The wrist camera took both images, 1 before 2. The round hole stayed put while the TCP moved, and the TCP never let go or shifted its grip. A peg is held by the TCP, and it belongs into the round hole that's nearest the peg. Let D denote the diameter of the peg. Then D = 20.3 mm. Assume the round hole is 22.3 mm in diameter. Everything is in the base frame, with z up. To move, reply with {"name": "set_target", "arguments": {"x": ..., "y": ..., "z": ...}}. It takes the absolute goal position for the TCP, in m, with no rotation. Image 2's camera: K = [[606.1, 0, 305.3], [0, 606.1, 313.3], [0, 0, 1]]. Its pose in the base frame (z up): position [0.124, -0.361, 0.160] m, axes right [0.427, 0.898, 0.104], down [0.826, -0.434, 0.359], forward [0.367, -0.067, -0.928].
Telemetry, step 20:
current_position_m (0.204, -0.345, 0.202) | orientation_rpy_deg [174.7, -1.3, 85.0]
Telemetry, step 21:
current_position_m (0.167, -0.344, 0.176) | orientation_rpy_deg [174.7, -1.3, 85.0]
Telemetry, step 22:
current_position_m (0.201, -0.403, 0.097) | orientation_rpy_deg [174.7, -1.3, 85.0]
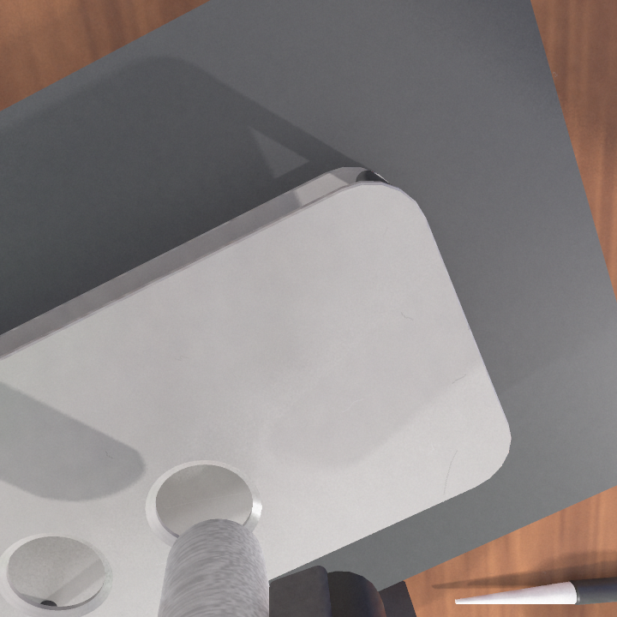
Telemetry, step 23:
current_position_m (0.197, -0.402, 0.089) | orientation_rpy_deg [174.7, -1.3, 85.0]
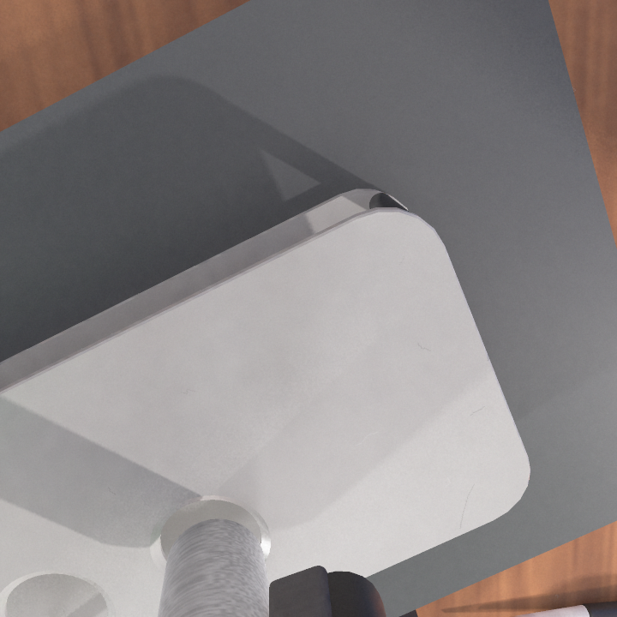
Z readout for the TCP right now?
0.089 m
